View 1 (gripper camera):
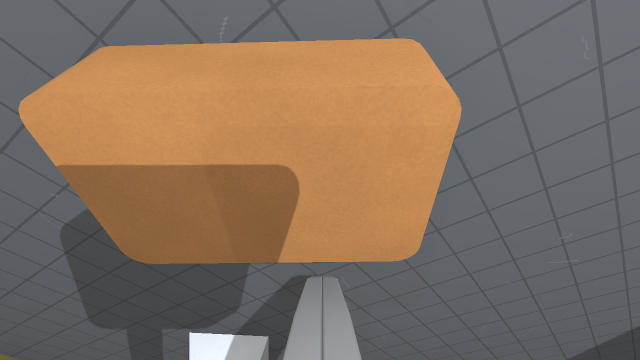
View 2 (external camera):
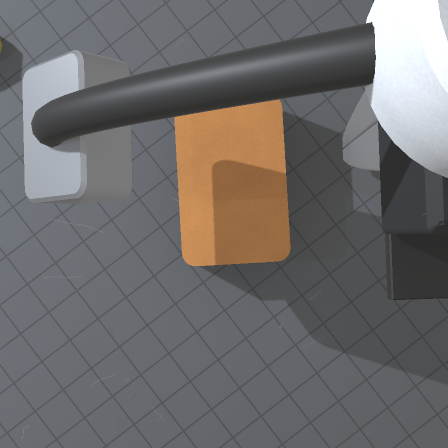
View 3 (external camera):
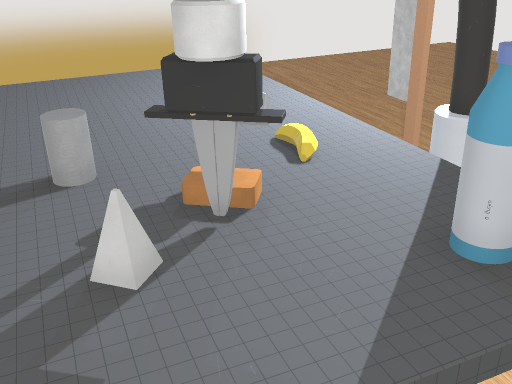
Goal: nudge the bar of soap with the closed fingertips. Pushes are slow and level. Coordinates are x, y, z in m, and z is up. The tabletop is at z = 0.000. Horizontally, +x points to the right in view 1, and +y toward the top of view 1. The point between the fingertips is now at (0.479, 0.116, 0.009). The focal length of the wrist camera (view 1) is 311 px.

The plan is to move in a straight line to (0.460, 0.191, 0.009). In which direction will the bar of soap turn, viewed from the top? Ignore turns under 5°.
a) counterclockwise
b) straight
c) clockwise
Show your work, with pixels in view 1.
The push goes from (322, 281) to (238, 110).
In view 1, it goes mostly up.
The center of mass is at (264, 164). Projected to the push's height, it's at (265, 158).
The push's line passes through the center of mass.
Pushing up, through the center of mass, slides it with almost no turn.
Answer: b

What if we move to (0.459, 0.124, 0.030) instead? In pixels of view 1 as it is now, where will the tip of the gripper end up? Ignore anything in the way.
(259, 327)

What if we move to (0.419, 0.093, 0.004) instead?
(189, 296)
